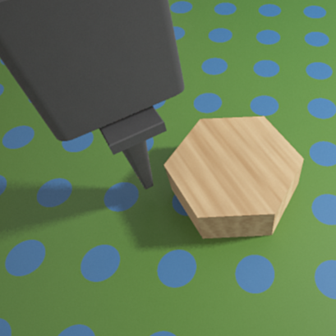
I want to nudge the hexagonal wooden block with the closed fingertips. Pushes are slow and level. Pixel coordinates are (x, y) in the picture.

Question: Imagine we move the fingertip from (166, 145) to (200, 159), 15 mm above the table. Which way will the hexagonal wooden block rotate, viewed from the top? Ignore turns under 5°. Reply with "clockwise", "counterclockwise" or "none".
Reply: none
